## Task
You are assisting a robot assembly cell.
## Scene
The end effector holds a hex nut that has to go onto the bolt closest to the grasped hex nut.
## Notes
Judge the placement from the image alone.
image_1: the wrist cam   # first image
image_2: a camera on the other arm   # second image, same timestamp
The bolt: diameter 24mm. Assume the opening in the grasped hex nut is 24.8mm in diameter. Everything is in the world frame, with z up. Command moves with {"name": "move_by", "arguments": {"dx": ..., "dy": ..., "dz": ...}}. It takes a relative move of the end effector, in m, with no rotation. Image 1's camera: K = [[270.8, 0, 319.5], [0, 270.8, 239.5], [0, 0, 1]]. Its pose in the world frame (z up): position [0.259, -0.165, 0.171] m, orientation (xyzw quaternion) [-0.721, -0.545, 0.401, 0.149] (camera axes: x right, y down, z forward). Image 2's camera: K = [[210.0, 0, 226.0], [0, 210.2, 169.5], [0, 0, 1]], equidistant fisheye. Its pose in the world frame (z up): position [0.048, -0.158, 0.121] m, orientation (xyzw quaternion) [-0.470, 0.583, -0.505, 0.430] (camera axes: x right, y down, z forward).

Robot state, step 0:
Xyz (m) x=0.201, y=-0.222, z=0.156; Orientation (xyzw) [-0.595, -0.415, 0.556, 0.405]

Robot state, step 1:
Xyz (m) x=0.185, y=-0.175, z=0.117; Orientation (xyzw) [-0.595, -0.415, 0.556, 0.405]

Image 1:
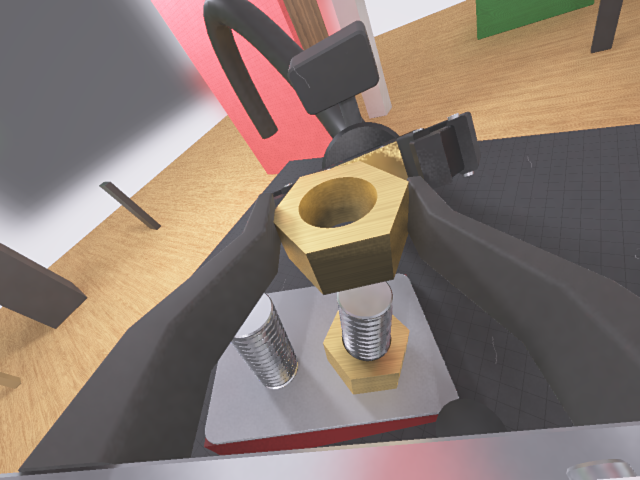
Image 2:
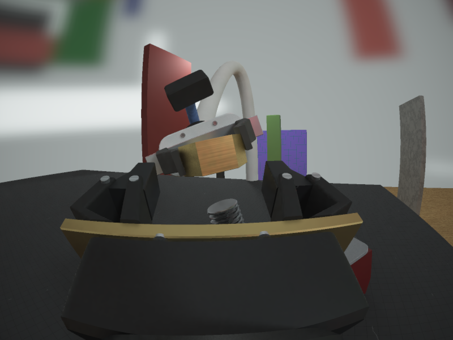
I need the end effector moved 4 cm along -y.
{"name": "move_by", "arguments": {"dx": 0.000, "dy": -0.040, "dz": 0.000}}
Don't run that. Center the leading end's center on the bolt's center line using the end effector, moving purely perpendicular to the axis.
{"name": "move_by", "arguments": {"dx": 0.003, "dy": 0.004, "dz": -0.001}}
